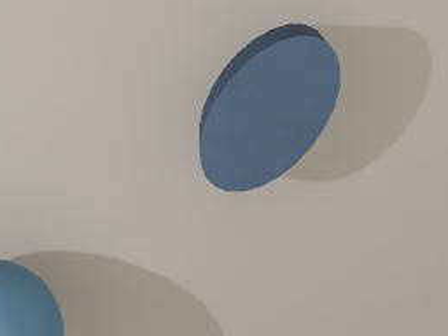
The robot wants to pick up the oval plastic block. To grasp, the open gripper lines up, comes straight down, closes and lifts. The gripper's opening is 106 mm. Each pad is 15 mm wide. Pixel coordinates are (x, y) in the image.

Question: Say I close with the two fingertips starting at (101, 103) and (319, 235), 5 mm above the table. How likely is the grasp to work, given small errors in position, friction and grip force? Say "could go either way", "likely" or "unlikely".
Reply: could go either way
